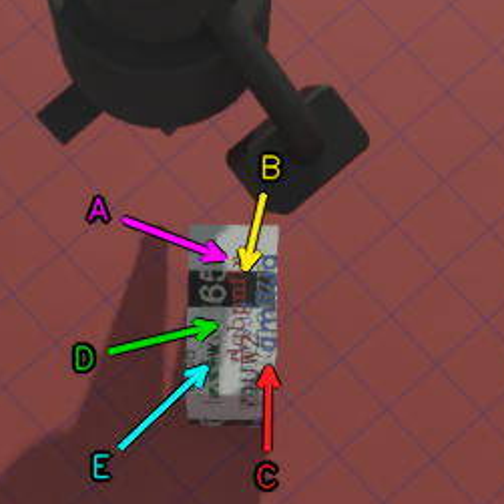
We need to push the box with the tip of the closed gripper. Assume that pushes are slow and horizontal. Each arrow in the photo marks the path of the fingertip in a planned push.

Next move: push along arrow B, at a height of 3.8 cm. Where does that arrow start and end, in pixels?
From [263, 195] to [245, 267]

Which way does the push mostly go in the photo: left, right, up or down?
down

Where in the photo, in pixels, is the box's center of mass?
[231, 329]

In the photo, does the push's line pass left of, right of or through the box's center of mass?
Through it

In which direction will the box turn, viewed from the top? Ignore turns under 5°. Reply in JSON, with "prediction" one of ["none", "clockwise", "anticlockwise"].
{"prediction": "none"}
